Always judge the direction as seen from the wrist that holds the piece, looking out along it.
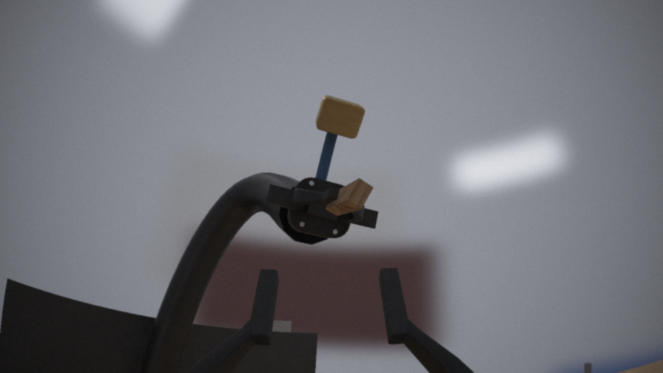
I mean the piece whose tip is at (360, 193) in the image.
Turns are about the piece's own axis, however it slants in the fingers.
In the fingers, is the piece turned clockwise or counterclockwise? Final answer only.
Counterclockwise
